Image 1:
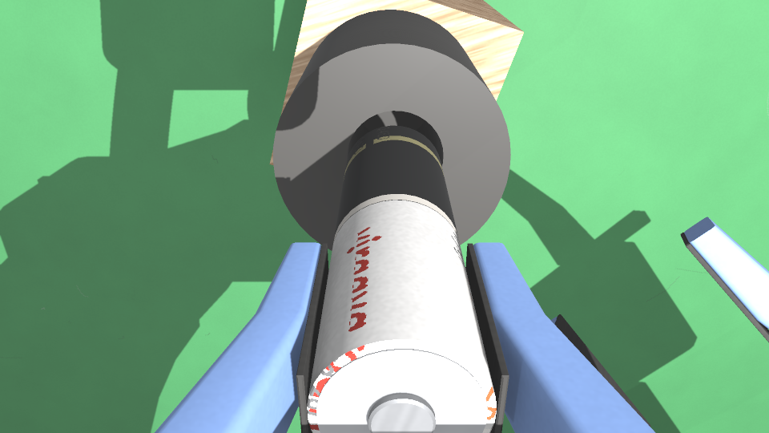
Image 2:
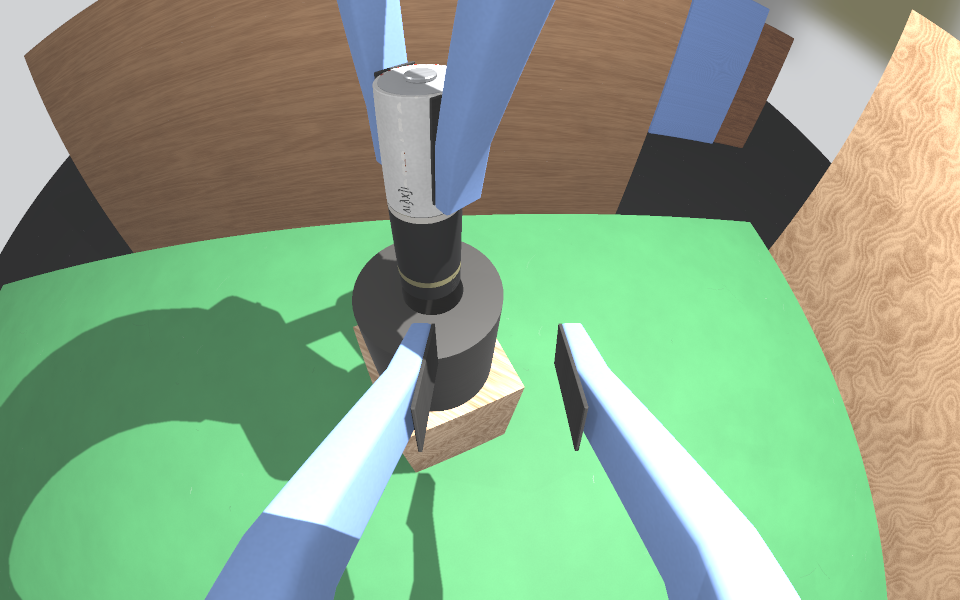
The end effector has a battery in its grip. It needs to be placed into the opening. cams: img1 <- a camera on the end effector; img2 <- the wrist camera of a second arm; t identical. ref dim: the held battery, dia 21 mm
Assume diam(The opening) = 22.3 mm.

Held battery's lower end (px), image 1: [393, 170]
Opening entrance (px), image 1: [395, 157]
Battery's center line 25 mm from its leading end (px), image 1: [395, 224]
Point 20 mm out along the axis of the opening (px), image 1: [396, 194]
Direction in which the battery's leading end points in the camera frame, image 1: [0.00, -0.46, 0.89]
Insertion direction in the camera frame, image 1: [0.00, -0.46, 0.89]
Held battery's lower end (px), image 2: [430, 275]
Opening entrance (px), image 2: [432, 289]
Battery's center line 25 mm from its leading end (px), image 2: [426, 222]
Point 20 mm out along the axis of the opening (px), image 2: [429, 251]
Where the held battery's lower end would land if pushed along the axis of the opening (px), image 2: [431, 288]
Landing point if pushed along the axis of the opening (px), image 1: [393, 158]
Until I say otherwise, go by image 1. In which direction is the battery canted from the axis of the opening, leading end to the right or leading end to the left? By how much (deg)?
0.0°
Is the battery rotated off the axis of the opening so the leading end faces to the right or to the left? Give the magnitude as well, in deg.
0.0°
